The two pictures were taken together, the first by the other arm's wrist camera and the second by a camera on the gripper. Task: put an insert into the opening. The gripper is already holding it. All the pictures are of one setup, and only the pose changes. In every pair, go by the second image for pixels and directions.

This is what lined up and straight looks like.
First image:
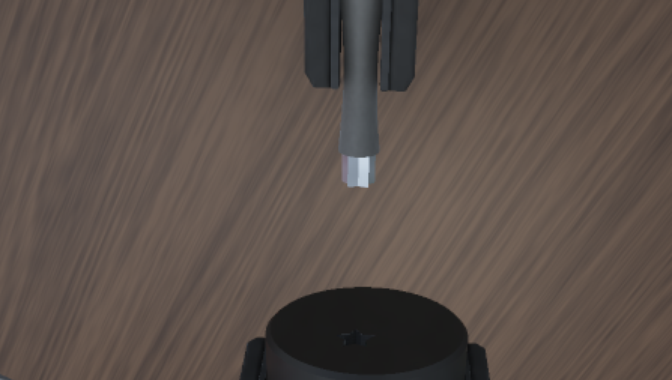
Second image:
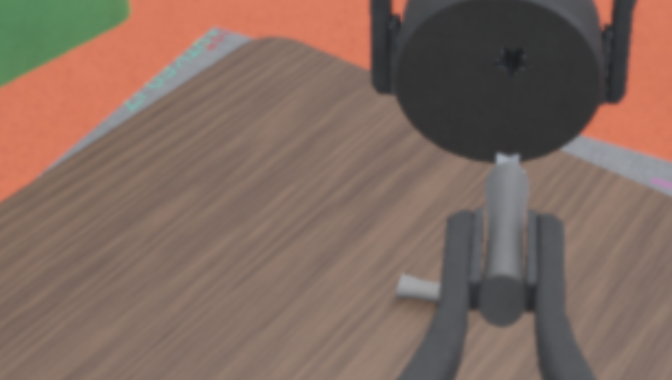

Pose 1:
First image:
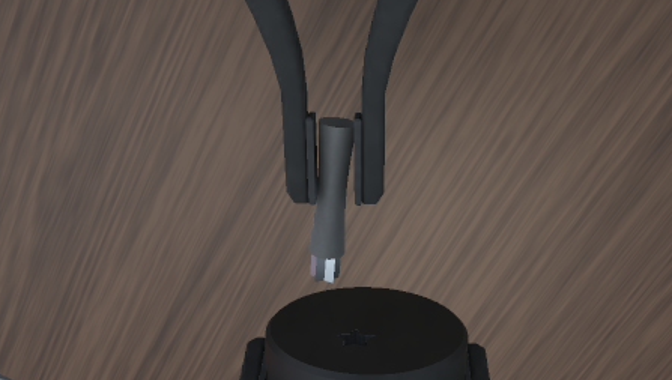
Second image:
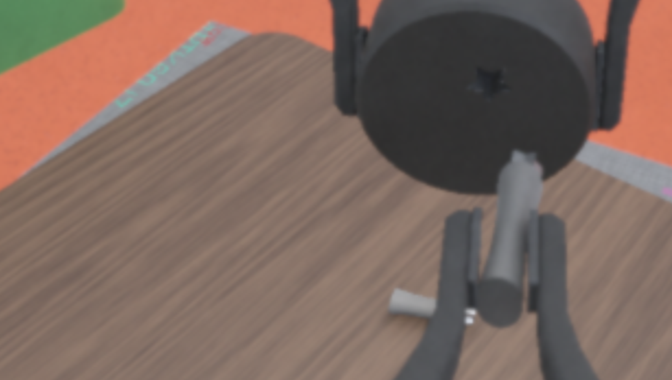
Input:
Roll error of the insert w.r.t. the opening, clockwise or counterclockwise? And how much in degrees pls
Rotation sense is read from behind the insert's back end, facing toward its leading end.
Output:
Counterclockwise, 2°

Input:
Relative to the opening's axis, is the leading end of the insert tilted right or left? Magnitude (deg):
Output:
Right, 5°
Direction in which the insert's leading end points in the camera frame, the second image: [0.10, -0.66, 0.74]
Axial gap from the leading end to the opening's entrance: 7.8 mm

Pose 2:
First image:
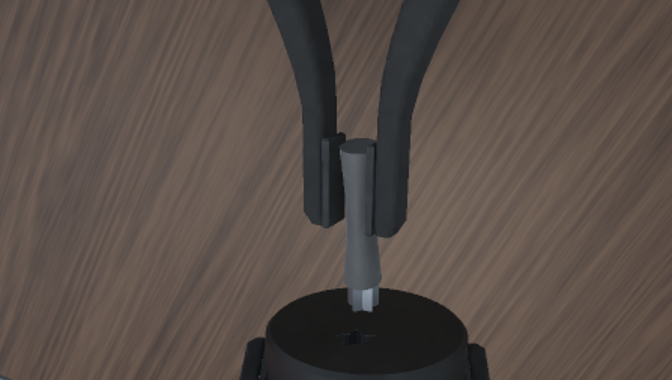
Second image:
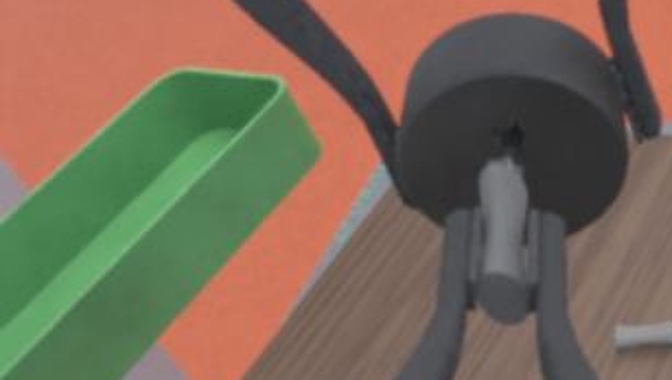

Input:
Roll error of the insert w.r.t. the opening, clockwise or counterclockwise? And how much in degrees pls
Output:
Clockwise, 3°

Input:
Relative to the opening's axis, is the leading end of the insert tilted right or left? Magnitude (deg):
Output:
Left, 2°
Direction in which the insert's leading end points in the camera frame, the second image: [-0.04, -0.61, 0.79]
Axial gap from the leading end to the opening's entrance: 6.2 mm
